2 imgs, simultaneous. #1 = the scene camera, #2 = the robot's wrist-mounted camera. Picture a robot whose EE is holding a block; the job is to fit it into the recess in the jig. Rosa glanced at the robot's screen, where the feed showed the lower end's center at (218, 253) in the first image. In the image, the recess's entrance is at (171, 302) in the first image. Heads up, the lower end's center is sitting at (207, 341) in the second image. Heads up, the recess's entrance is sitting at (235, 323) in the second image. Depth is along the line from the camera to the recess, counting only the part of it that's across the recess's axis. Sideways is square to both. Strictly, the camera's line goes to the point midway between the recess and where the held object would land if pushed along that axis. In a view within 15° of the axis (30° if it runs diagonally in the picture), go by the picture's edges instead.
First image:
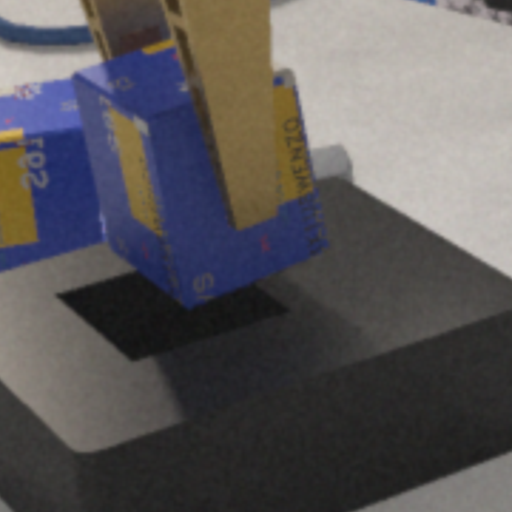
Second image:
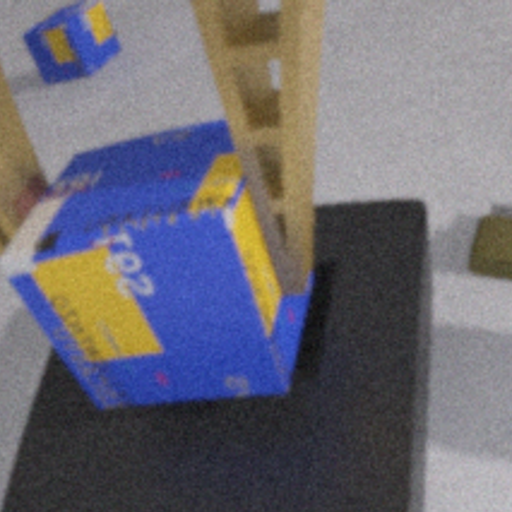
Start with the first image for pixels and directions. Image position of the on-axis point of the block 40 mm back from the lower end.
(184, 90)

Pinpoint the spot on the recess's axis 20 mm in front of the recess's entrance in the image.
(160, 219)

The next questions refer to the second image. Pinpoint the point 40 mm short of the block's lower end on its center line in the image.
(143, 196)

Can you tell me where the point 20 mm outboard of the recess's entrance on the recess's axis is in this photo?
(207, 266)

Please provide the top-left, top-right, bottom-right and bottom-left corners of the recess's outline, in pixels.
(169, 280), (337, 260), (318, 379), (132, 395)

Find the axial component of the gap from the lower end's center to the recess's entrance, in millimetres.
8.6 mm

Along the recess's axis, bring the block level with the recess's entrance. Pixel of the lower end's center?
(220, 363)

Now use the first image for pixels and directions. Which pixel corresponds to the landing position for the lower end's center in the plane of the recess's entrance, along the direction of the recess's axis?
(223, 288)

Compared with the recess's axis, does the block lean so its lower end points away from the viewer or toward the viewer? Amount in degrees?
away, 1°

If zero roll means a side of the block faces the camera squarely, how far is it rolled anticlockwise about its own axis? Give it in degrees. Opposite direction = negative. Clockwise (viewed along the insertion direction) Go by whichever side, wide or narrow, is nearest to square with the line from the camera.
20

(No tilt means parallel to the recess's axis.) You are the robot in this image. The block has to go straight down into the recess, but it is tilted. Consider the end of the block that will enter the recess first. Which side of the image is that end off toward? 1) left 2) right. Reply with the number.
2

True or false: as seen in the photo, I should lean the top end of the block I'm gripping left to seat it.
False

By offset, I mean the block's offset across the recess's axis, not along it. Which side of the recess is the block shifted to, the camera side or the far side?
The far side, 3.1 mm.

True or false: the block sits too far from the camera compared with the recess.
True
